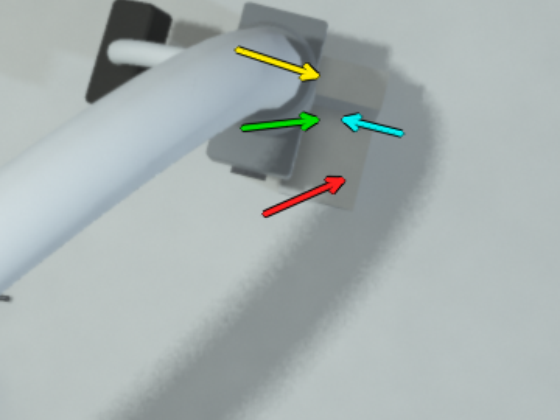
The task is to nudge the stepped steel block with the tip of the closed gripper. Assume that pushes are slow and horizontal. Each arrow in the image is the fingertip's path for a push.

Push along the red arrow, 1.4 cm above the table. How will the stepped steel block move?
It slides, and turns counterclockwise by about 20° (seen from above).
